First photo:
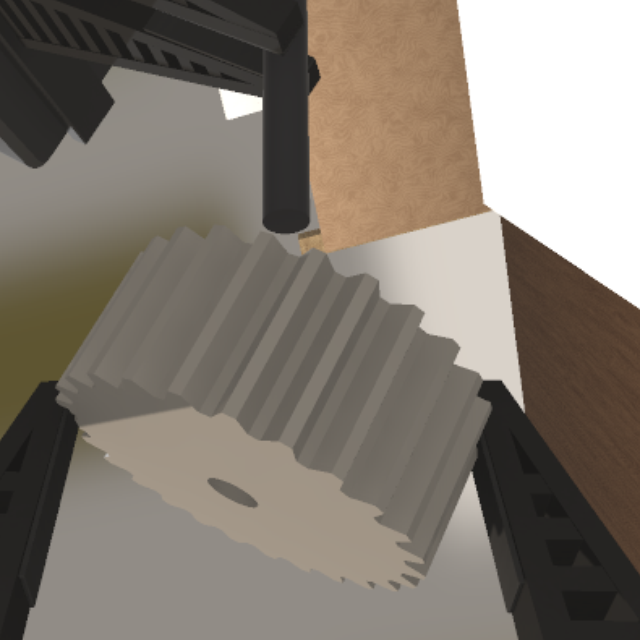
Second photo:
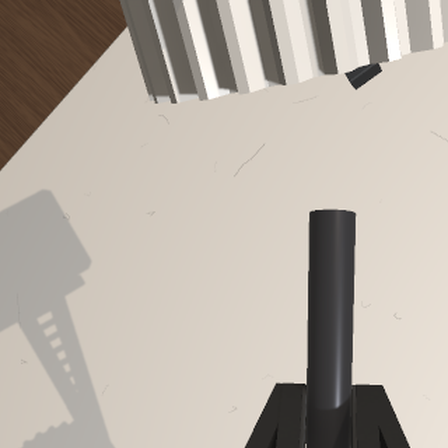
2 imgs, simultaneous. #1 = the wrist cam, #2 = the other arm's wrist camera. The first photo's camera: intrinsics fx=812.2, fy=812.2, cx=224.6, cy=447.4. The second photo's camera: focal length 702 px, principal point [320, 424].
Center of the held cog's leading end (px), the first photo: [303, 359]
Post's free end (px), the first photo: [286, 221]
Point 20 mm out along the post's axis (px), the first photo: [286, 345]
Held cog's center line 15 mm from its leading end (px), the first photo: [255, 449]
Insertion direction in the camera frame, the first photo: [0.02, -0.97, 0.25]
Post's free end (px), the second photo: [332, 213]
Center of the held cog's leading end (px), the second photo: [320, 58]
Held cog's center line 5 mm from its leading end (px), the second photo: [313, 21]
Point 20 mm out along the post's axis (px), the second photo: [335, 74]
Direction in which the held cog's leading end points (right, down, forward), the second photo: [0.20, 0.83, 0.52]
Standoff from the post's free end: 23 mm
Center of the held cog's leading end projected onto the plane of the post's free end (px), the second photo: [317, 215]
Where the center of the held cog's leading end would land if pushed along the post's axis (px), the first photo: [301, 210]
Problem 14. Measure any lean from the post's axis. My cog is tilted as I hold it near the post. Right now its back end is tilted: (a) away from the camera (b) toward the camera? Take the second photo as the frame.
b
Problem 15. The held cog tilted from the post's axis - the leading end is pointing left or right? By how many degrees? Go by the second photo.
12° right
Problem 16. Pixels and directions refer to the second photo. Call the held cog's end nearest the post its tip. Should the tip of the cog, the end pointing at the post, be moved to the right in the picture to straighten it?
No
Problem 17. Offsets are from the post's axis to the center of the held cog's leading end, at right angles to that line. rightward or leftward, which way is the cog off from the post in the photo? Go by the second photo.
leftward
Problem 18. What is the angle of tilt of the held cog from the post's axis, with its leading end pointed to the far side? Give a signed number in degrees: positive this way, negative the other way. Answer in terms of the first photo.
7
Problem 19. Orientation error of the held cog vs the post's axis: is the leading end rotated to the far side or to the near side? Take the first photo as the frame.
Far side
